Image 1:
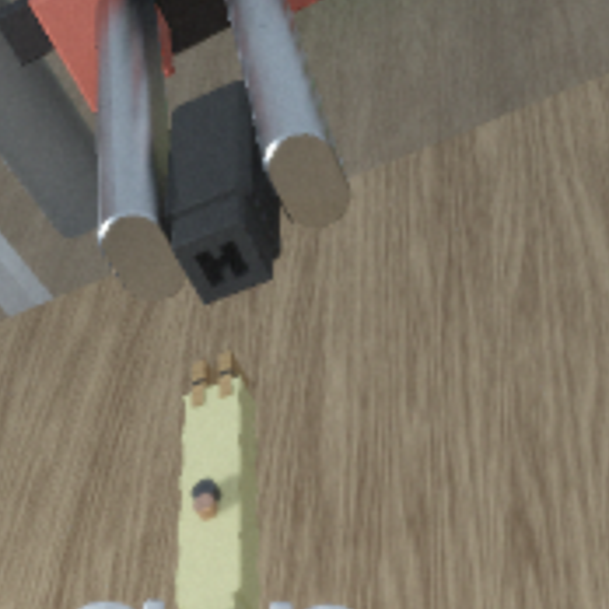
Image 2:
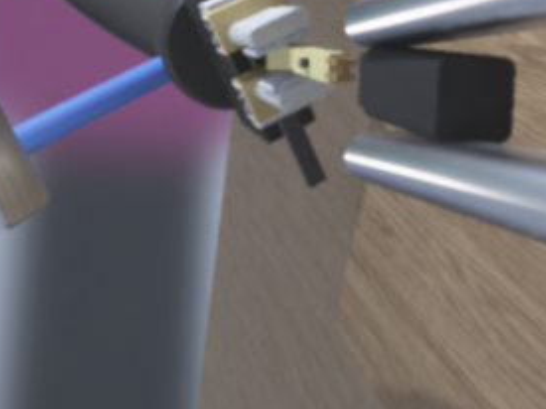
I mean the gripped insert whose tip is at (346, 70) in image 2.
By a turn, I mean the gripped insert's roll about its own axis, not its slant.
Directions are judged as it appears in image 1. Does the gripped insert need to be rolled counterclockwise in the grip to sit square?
no
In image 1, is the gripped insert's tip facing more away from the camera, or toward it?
away
